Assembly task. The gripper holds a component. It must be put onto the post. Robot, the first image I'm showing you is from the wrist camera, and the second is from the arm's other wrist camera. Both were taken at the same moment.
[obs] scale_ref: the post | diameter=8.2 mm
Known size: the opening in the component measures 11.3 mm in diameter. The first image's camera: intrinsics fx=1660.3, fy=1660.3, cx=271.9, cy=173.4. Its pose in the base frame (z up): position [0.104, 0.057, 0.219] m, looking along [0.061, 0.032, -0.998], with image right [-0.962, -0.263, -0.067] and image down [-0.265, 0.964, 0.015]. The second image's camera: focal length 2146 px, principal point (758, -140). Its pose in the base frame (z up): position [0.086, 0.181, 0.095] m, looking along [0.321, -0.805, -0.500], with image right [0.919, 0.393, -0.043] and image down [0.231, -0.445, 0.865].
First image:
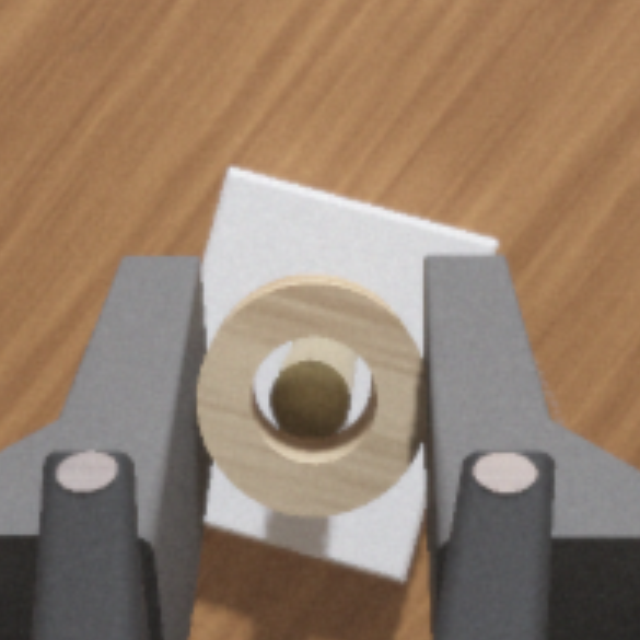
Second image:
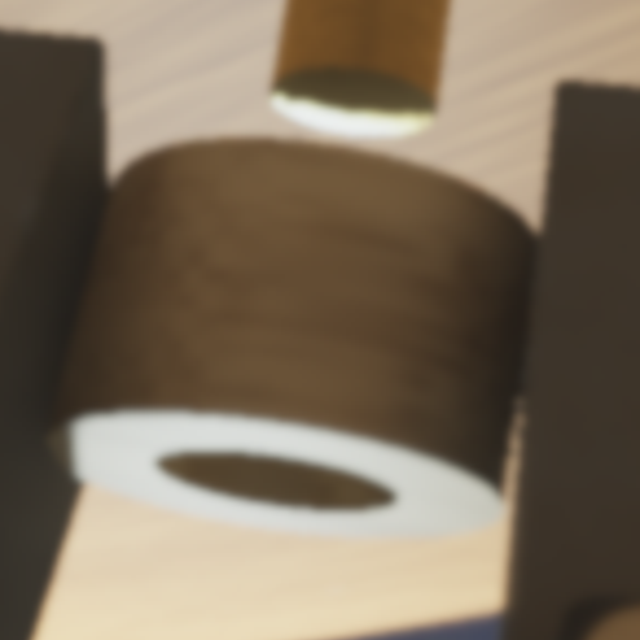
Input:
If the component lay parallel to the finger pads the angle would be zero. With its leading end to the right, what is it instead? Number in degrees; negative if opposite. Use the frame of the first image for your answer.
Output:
-3
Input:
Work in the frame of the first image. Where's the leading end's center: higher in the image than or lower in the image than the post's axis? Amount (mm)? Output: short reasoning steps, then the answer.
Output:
Leading end at (312, 380), post at (310, 401)
Gap along the axis ≈ 5.1 mm
Pushed straight on, it lands at (314, 373)
Its miss has a component of 27.6 px toward the top of the picture
Scale that way ≈ 9.99 px/mm
Offset = 27.6 / 9.99 = 2.8 mm
Answer: 2.8 mm higher
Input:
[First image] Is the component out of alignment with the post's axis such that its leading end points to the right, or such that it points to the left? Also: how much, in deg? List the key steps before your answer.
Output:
Leading end at (312, 380)
10 mm back along its center line: (313, 395)
If it were straight, that would be at (307, 396)
The difference has a component of 5.9 px to the right
At about 11.0 px/mm, that's 5.9 / 11.0 = 0.5 mm
Its tail end leans asin(0.5 / 10) = 3° that way, so its leading end points to the left
Answer: 3° left
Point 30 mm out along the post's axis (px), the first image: (293, 456)
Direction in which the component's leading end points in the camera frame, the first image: [0.01, -0.01, 1.00]
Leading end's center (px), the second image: (332, 217)
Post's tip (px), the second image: (354, 101)
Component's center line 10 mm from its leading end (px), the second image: (290, 419)
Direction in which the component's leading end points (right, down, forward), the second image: [0.10, -0.86, 0.50]
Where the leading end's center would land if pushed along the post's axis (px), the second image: (346, 121)
